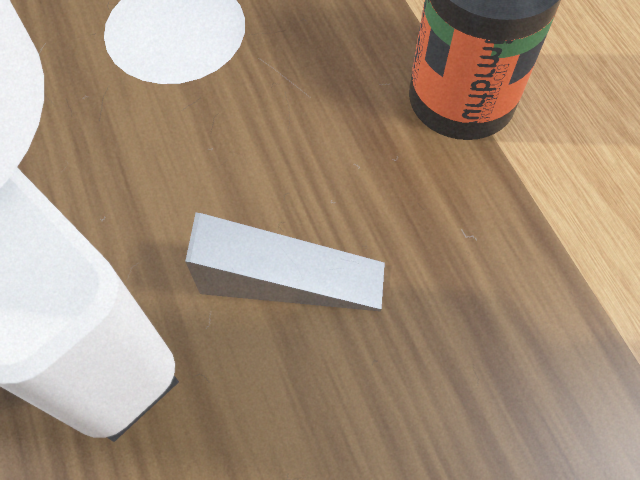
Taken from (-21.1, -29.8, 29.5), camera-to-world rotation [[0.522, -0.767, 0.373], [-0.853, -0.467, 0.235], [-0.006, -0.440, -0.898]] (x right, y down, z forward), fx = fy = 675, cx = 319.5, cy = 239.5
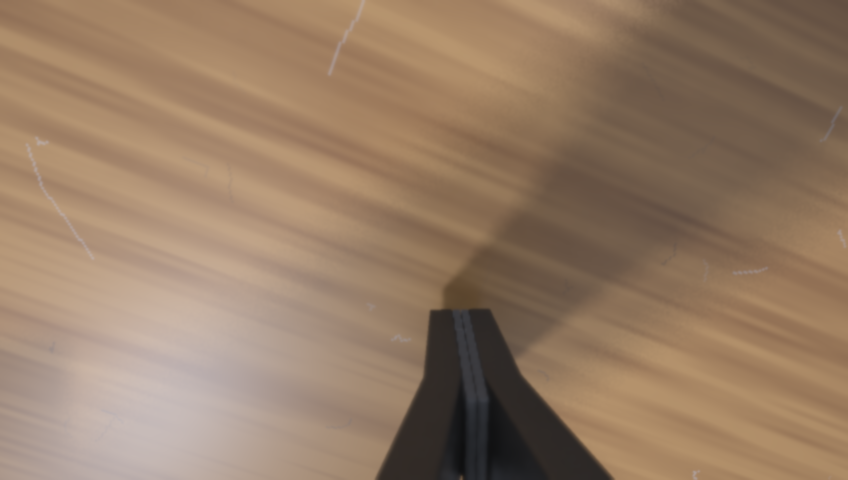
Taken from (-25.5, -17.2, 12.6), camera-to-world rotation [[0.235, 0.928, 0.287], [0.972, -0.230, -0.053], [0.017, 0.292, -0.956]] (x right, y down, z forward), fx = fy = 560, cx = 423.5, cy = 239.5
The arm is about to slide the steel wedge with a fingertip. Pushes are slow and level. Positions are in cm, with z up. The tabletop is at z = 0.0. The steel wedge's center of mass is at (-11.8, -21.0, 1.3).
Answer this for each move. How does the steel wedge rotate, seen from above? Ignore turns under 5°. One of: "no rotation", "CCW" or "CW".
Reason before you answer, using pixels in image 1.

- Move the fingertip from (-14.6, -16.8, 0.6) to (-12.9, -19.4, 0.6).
Center of mass: (265, 266)
Path: (157, 275) to (224, 274)
Looking along the push, its line passes 0.1 cm right of the center of mass.
That leaves almost no lever to turn it.
Answer: no rotation
